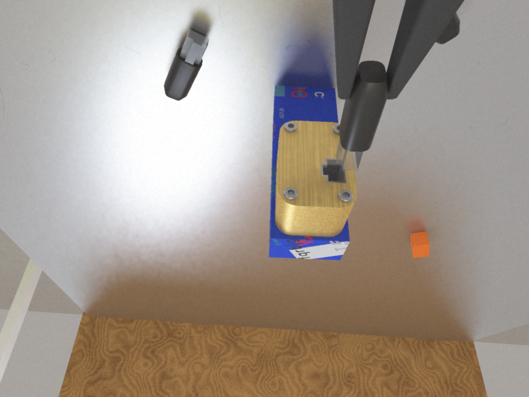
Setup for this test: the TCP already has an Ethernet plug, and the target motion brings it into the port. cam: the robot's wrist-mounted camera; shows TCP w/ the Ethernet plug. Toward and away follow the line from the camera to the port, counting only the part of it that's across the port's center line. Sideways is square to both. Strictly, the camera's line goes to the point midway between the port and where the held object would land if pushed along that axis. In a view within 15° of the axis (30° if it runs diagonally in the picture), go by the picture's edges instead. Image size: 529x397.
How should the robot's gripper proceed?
Swing the Ethernet plug's back end 3° right, pivoting on its leading end. Shift the Ethernet plug 4.0 mm left and 2.0 mm to the near side. Then guide it straight in.
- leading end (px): (348, 160)
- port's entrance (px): (335, 170)
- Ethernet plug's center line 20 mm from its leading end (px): (356, 129)
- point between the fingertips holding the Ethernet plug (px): (365, 93)
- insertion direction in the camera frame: [-0.03, 0.53, 0.85]
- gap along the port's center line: 7.3 mm
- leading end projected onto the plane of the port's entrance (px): (345, 169)
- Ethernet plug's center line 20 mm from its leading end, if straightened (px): (359, 129)
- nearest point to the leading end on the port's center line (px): (338, 160)
